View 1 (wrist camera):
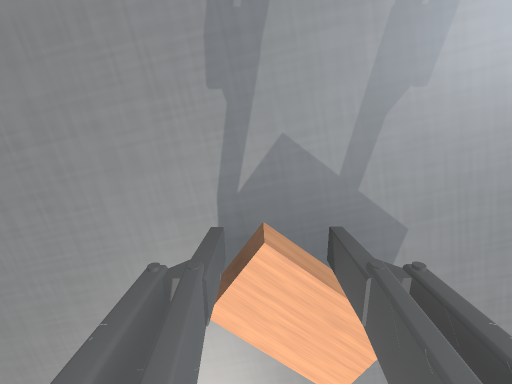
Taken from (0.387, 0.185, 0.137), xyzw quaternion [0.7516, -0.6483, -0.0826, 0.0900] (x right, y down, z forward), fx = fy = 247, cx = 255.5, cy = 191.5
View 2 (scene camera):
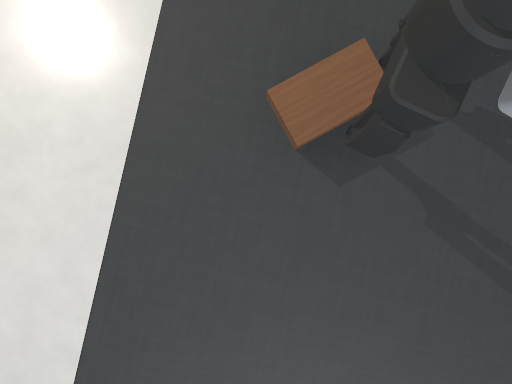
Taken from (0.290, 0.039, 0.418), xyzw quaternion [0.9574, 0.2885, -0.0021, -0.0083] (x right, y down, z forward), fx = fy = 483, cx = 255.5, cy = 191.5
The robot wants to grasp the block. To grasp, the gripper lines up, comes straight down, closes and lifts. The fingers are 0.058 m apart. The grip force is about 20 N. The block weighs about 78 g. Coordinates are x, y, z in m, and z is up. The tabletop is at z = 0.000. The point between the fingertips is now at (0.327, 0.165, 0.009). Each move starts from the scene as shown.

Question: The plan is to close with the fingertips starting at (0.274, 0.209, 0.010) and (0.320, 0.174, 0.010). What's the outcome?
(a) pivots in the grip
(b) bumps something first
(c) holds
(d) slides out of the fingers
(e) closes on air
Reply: b

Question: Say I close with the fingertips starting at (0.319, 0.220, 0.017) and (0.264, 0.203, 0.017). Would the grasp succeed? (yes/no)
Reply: no

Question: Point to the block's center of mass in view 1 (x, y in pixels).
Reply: (299, 307)

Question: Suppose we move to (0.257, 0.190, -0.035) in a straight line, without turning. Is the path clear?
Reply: No.
